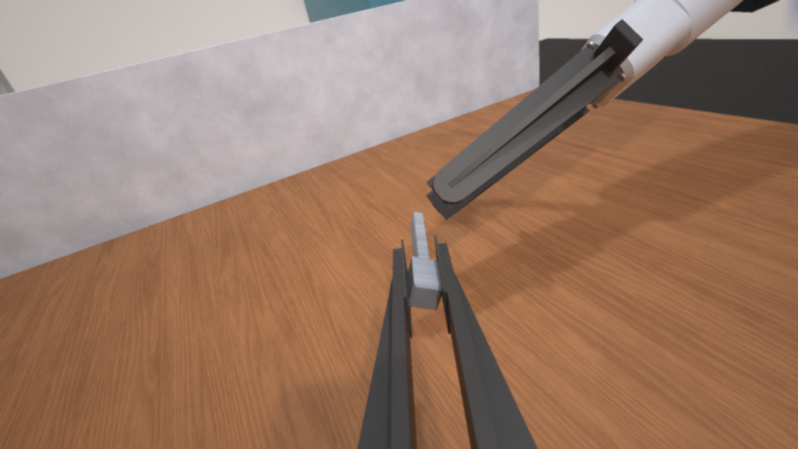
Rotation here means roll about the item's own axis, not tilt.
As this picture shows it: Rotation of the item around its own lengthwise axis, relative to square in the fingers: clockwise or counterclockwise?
Clockwise
